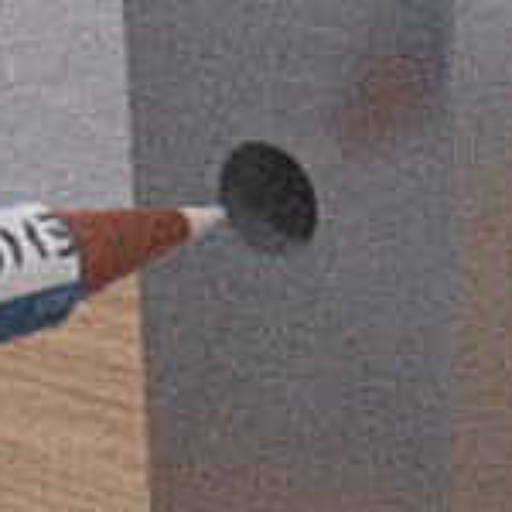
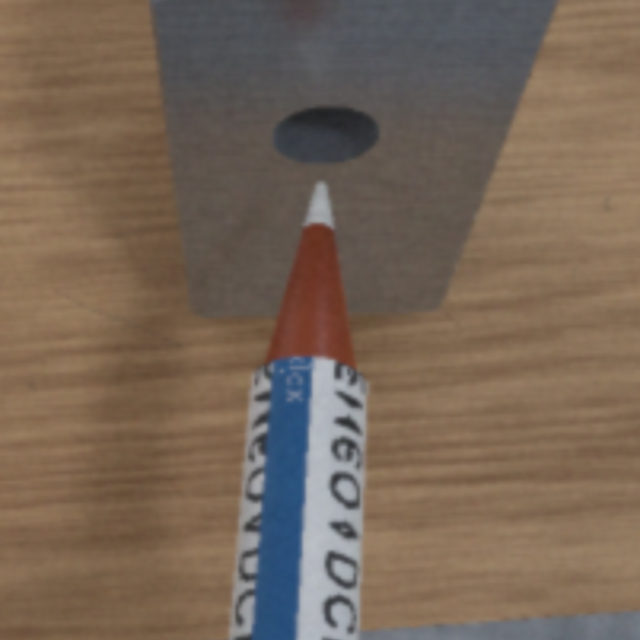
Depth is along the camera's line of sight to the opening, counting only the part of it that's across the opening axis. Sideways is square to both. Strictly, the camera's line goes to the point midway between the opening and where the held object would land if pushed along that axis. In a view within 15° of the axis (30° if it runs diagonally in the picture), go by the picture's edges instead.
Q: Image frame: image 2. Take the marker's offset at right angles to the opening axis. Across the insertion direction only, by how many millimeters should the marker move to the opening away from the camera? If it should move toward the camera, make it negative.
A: +1 mm

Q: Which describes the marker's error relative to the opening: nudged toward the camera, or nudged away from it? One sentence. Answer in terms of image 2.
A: It's nudged toward the camera.

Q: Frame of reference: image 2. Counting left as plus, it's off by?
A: 1 mm

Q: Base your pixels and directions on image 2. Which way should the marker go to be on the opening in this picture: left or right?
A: right

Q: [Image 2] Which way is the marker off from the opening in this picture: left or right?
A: left

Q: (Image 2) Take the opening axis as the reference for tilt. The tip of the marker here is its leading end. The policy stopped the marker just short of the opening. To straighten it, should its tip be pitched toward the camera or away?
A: Its tip should be pitched toward the camera.

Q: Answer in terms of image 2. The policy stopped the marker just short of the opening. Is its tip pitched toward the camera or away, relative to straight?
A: Its tip is pitched away from the camera.

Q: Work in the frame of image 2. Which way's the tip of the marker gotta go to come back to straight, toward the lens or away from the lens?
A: Toward

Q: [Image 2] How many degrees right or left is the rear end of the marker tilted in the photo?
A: 5° left.
